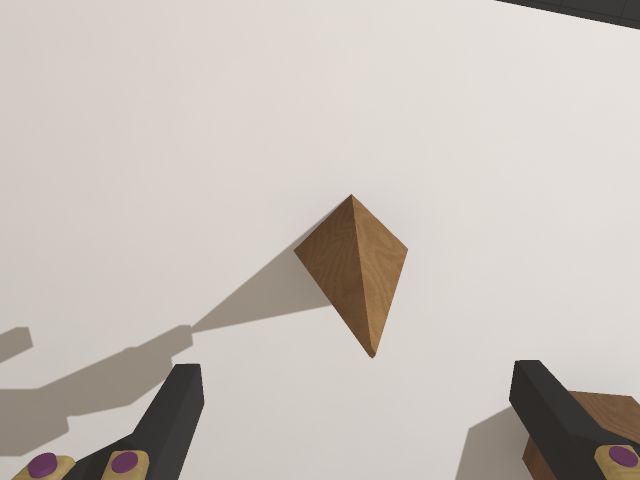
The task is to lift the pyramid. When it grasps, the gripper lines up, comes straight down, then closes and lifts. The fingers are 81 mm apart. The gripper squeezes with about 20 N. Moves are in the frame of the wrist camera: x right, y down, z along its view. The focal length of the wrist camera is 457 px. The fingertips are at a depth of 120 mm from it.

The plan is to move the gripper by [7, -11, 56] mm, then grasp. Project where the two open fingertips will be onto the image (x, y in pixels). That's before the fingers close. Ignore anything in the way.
[258, 310] and [468, 308]

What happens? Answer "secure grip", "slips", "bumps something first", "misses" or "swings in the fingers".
slips

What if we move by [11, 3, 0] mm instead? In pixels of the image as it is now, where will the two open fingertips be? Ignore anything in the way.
[244, 396] and [553, 392]

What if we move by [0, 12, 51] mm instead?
[237, 373] and [454, 371]

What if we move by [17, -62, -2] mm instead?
[266, 145] and [581, 143]

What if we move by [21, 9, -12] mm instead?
[278, 440] and [622, 436]

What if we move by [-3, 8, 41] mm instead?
[224, 369] and [454, 367]

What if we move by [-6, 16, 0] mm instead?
[180, 444] and [489, 440]

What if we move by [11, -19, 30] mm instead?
[260, 297] and [506, 294]

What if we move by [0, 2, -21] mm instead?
[178, 424] and [551, 420]
